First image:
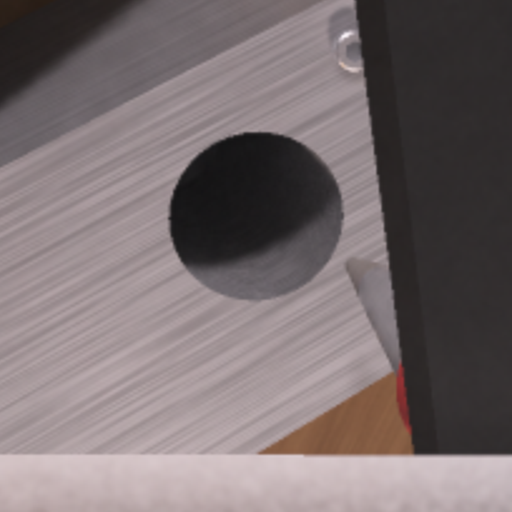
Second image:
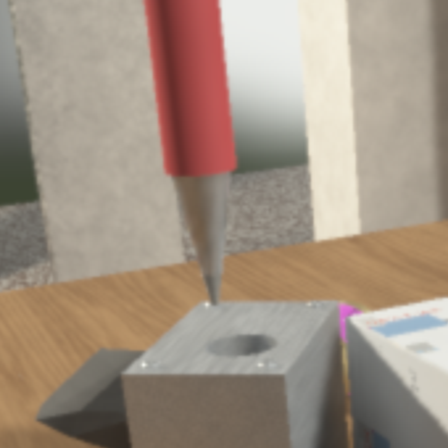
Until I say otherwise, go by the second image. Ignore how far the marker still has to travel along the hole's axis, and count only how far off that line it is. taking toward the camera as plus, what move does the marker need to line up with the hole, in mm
-2.8 mm
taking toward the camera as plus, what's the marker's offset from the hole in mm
+2.8 mm
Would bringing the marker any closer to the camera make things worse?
Yes
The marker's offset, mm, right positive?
-5.5 mm
